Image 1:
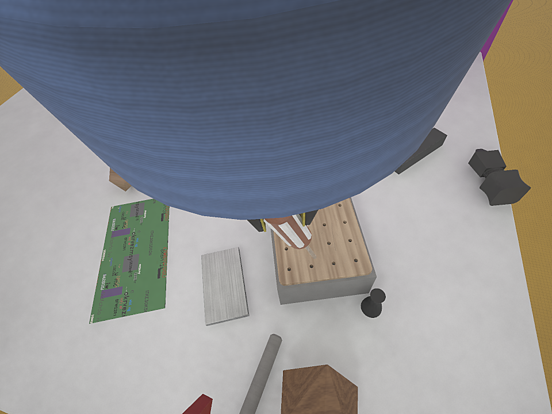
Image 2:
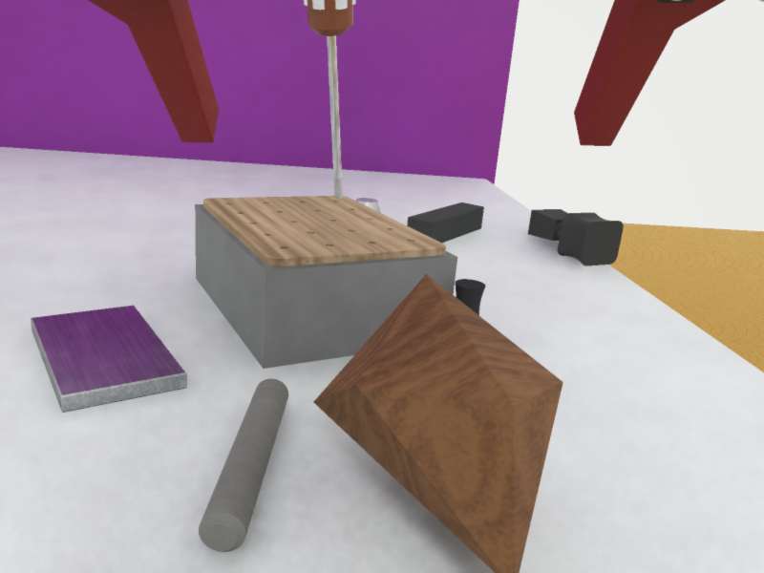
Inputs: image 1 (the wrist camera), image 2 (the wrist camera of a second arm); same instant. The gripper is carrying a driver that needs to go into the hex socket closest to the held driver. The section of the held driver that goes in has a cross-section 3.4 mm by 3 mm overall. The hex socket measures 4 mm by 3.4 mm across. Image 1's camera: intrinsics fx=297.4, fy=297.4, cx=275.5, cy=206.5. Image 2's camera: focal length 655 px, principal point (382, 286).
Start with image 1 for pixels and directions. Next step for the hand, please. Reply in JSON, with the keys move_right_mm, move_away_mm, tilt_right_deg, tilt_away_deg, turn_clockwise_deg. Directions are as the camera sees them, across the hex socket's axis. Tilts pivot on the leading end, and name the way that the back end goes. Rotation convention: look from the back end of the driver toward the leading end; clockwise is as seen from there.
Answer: {"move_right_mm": -2.8, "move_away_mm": 1.0, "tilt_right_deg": 9, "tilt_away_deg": 16, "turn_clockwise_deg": 0}
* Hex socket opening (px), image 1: (311, 266)
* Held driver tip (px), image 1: (314, 257)
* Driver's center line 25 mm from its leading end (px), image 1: (310, 251)
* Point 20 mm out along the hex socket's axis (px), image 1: (311, 256)
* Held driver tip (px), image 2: (338, 197)
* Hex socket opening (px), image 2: (329, 245)
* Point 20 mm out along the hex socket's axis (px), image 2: (331, 201)
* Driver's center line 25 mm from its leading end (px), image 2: (336, 144)
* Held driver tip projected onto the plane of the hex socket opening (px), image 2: (335, 245)
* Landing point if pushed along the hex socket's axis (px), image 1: (314, 267)
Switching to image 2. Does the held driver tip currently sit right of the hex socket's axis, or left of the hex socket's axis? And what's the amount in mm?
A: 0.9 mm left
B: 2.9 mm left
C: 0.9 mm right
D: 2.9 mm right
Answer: D
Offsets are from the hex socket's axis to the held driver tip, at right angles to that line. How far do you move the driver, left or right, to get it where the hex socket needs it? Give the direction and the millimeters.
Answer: 2.9 mm left
